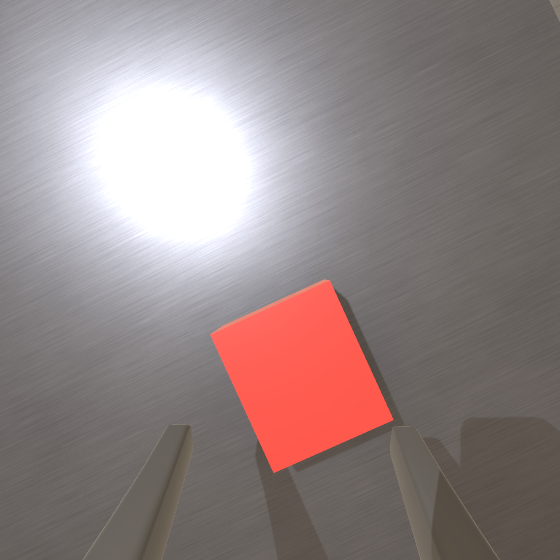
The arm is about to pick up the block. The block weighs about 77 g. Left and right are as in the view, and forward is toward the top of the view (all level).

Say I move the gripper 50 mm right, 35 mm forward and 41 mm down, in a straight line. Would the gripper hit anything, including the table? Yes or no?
Yes
